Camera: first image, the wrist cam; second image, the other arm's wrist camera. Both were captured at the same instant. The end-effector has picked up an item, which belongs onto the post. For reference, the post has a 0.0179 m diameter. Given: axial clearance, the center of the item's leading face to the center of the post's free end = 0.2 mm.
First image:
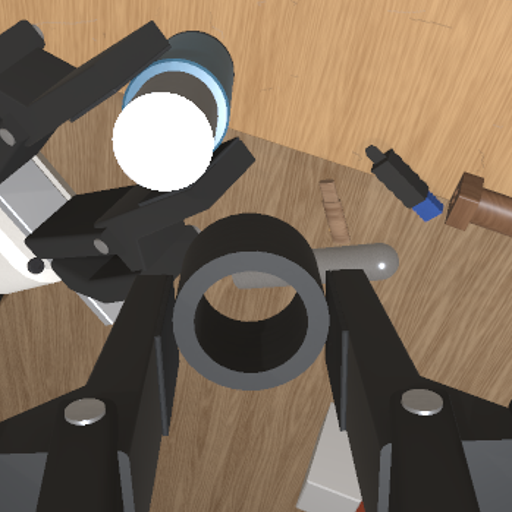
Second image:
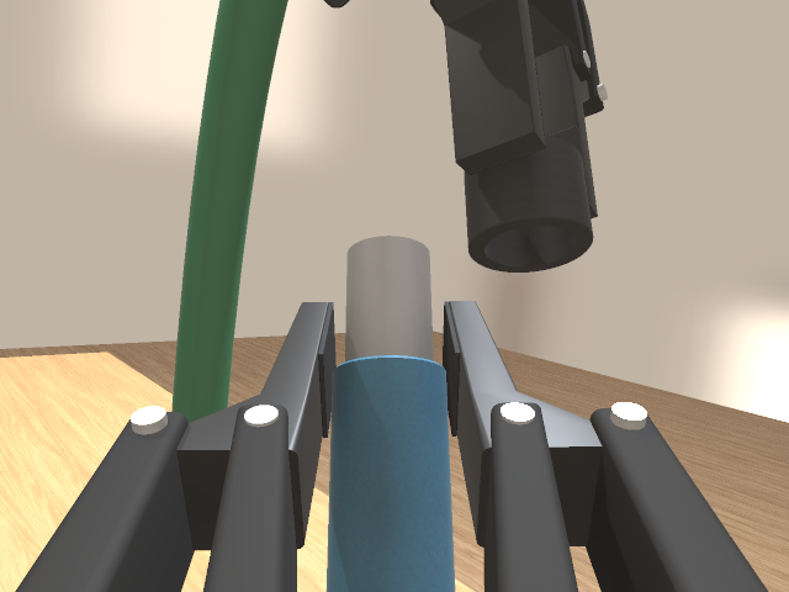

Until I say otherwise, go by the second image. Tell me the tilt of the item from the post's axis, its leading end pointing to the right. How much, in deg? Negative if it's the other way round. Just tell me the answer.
0
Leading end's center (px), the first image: (249, 277)
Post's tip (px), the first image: (163, 142)
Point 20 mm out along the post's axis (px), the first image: (149, 173)
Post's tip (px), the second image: (388, 255)
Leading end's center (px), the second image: (529, 247)
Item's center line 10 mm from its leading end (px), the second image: (525, 206)
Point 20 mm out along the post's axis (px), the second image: (387, 176)
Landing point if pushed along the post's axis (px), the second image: (530, 248)
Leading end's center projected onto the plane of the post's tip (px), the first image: (249, 276)
